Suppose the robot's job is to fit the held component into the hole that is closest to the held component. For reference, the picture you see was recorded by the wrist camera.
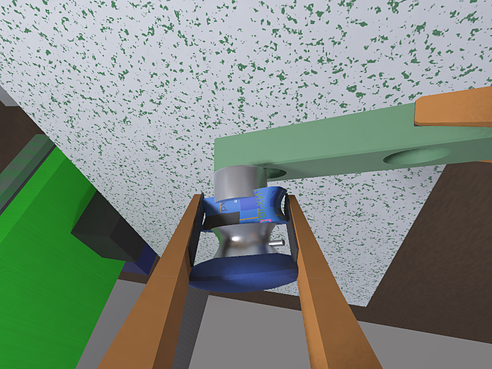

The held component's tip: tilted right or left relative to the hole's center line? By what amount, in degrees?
Left, 4°

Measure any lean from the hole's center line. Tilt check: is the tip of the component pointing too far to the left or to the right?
left

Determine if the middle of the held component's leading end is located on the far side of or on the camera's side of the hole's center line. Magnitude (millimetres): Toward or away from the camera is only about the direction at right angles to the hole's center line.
Unclear from this view: somewhere between 26.0 mm to the camera's side and 16.0 mm to the camera's side. A closer look or another angle would help.
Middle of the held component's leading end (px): [239, 172]
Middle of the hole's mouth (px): [262, 173]
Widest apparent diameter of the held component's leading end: 50 px
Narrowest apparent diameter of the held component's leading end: 14 px
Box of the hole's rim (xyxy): [238, 168, 286, 179]
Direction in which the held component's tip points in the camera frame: [-0.08, -0.97, 0.23]
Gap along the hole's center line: 3.9 mm
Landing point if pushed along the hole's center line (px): [239, 164]
